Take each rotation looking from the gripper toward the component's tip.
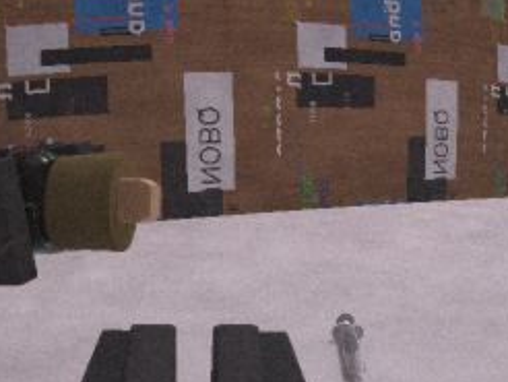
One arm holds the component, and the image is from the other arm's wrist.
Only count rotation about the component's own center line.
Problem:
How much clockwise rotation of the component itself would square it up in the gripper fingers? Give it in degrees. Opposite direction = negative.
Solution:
+17
